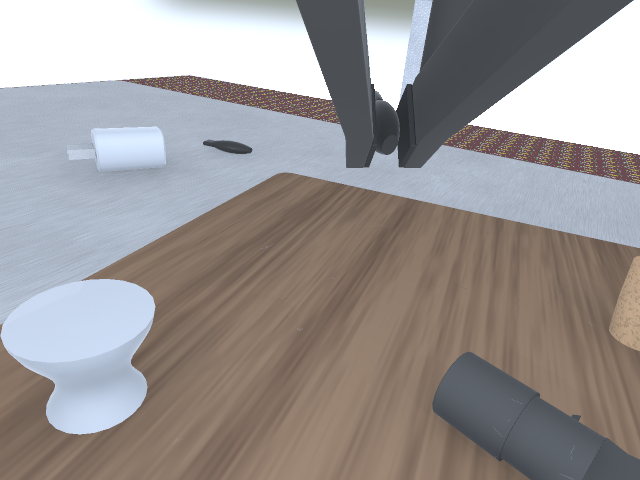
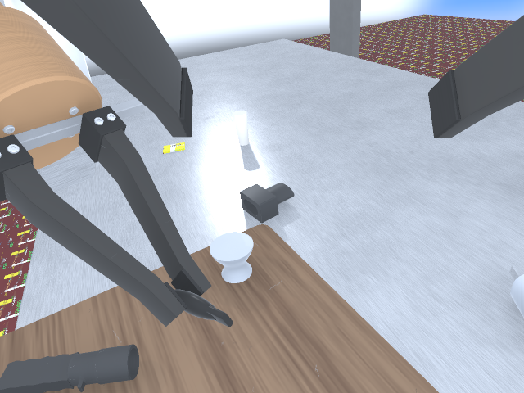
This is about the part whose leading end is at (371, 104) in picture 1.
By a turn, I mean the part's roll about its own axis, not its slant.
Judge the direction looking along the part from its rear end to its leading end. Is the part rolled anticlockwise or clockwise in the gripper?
Clockwise
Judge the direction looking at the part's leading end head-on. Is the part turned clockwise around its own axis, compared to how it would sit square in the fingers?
No
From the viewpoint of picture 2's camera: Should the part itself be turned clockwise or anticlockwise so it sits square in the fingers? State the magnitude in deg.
19° clockwise
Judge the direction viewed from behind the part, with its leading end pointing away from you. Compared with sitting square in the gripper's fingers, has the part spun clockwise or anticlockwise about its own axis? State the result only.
Clockwise
